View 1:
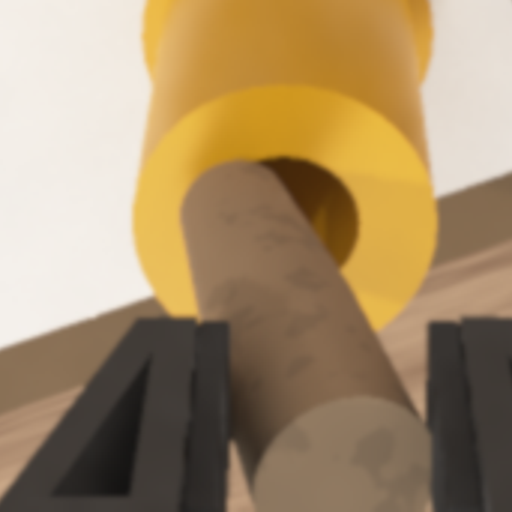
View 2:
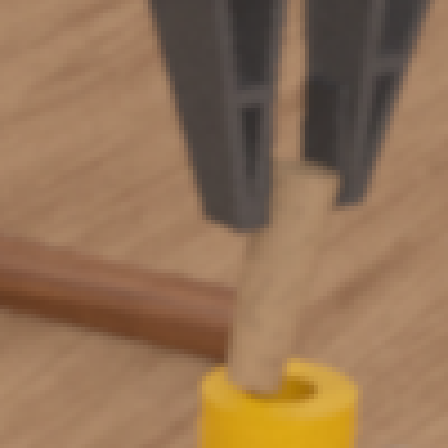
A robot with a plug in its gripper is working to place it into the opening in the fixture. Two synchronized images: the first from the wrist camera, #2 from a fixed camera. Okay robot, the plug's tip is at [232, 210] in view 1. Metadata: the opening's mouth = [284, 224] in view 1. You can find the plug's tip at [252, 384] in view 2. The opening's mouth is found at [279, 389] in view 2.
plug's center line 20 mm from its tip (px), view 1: [291, 349]
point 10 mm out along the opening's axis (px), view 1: [283, 292]
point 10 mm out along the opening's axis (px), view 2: [282, 329]
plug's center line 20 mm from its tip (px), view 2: [280, 261]
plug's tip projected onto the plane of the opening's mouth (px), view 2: [251, 390]
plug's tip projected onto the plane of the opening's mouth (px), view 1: [233, 202]
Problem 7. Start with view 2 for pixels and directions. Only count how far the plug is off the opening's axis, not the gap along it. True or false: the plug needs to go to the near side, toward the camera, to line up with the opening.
False
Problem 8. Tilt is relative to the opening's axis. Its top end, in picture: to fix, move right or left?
left
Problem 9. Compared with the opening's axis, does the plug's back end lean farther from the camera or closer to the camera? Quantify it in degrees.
9.2° farther
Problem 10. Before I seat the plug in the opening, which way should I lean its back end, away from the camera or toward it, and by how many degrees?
Toward the camera, by 9.2 degrees.
